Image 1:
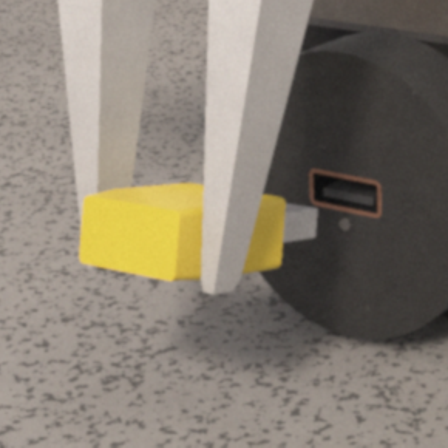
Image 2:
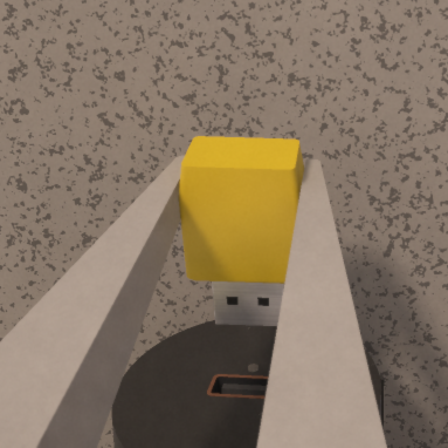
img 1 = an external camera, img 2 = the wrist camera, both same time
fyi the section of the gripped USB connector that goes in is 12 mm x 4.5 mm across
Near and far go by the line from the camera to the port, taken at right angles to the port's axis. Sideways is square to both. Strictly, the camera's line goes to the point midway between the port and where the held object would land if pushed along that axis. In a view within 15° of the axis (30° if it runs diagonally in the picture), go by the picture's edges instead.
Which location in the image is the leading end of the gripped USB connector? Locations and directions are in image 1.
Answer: (285, 217)
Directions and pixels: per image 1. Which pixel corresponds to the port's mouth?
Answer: (345, 192)
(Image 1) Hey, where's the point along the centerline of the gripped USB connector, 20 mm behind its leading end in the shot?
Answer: (197, 228)
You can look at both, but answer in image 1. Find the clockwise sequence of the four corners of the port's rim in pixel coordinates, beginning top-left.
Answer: (312, 172), (377, 184), (378, 214), (313, 200)
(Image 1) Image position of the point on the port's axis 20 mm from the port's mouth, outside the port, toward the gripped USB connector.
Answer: (268, 233)
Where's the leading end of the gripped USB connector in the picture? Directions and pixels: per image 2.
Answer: (251, 316)
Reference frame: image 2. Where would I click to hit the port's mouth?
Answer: (247, 386)
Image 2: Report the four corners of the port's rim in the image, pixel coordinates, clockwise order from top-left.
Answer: (217, 376), (283, 379), (278, 397), (210, 393)
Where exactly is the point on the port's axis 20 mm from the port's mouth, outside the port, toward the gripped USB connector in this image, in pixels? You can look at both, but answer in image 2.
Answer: (244, 285)
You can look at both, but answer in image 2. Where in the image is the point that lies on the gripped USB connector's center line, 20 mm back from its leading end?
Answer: (246, 224)
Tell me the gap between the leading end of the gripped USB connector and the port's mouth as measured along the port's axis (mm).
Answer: 14.1
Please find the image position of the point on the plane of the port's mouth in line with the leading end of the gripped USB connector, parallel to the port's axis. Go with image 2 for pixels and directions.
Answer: (253, 387)
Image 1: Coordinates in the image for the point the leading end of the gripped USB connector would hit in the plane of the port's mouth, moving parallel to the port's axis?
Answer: (339, 189)
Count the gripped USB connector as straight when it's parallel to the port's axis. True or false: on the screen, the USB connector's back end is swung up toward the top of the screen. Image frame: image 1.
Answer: True
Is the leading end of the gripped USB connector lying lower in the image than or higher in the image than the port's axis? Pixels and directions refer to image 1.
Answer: Higher
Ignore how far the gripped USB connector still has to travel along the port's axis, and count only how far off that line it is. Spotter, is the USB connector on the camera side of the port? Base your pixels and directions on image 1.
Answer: No
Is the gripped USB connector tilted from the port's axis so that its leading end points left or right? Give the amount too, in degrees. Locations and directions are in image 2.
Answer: 1° right
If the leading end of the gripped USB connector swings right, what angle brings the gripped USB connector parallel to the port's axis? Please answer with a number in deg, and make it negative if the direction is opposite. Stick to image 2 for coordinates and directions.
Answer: -1
